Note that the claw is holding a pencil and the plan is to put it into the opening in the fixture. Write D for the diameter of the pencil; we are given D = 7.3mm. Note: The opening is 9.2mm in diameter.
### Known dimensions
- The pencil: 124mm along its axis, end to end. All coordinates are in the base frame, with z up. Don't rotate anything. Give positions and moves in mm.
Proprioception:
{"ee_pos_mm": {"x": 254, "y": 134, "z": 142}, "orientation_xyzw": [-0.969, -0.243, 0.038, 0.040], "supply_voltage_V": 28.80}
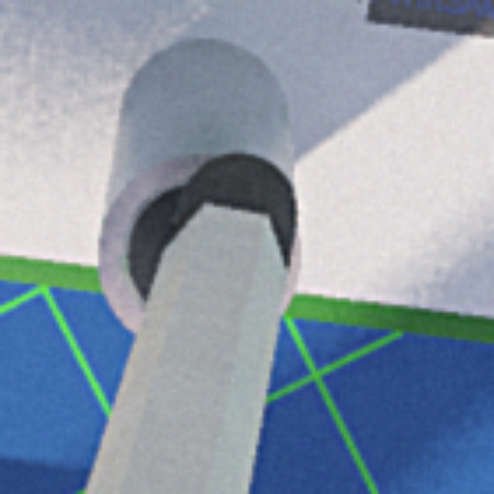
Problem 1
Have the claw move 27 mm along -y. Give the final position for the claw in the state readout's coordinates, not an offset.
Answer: {"x": 254, "y": 107, "z": 142}
